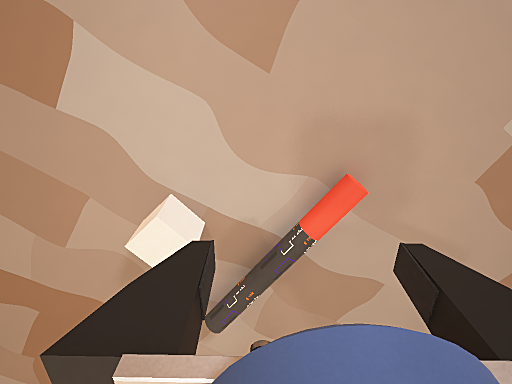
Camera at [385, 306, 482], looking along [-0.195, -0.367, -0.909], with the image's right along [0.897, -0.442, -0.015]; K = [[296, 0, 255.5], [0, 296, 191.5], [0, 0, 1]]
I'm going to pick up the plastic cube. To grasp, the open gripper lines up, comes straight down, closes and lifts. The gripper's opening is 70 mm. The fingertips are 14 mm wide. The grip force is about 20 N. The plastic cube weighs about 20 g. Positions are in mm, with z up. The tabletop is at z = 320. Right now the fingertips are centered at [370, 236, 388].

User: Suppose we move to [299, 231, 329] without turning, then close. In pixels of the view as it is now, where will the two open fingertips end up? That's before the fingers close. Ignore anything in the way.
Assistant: [131, 242] and [244, 244]

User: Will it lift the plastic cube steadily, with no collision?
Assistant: No

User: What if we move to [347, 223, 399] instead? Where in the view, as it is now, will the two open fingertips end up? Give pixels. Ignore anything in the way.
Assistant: [175, 316] and [356, 319]

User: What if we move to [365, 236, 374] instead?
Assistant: [210, 238] and [371, 240]
